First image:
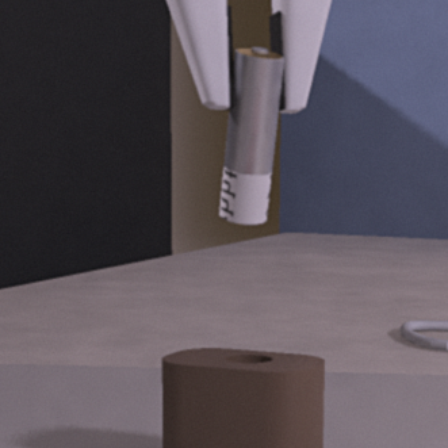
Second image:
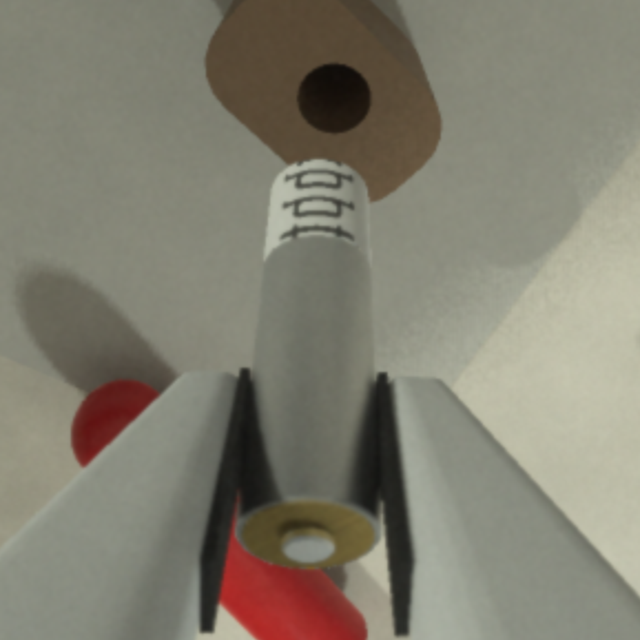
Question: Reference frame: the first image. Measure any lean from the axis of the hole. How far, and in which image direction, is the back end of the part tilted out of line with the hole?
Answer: 5° to the right
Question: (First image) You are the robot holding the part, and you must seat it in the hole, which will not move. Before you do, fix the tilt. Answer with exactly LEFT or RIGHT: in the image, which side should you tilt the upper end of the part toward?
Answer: LEFT
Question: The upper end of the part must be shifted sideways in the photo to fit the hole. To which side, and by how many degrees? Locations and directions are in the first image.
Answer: Left, 5°
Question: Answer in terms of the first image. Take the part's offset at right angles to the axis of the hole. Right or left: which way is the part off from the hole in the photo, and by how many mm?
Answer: Left, 2.2 mm
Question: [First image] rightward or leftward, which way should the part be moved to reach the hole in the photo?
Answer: rightward
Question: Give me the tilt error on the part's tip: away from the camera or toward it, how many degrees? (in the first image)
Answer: Away from the camera, 14°
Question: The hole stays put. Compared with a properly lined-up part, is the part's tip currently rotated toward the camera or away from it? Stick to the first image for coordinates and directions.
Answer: The tip is rotated 14° away from the camera.
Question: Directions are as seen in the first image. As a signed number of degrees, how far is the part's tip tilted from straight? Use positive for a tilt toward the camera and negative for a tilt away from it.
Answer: -14°
